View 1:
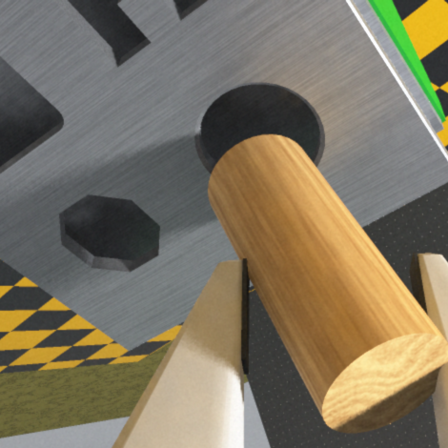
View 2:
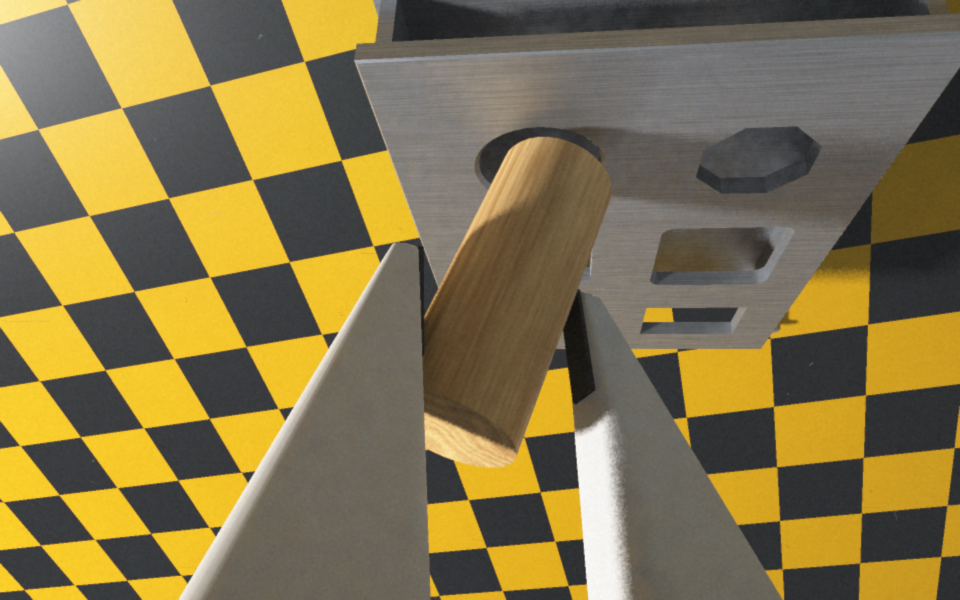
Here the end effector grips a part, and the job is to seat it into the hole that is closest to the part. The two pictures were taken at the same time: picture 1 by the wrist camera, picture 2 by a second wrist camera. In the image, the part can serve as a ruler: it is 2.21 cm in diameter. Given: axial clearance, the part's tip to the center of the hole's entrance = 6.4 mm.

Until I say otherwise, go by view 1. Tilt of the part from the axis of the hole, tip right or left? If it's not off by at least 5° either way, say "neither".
Left
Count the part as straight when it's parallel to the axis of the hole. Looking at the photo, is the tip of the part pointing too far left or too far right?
It's pointing too far left.
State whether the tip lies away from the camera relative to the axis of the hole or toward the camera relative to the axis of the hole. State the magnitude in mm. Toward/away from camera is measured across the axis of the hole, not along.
Away, 5.5 mm
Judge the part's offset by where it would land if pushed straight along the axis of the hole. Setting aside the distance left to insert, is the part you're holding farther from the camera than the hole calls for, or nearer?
Farther
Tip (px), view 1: (259, 182)
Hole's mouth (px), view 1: (260, 142)
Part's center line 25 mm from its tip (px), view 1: (308, 258)
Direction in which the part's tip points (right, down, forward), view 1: [-0.40, -0.65, 0.65]
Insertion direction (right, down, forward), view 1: [-0.05, -0.70, 0.71]
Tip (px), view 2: (556, 182)
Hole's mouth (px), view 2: (539, 168)
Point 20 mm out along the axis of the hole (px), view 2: (539, 255)
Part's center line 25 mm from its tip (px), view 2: (514, 278)
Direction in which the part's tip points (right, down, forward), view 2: [0.35, -0.77, 0.54]
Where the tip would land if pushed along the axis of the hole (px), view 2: (555, 155)
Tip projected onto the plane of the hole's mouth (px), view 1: (260, 164)
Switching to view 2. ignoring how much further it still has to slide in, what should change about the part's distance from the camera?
make it farther
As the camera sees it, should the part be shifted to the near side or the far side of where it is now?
the far side
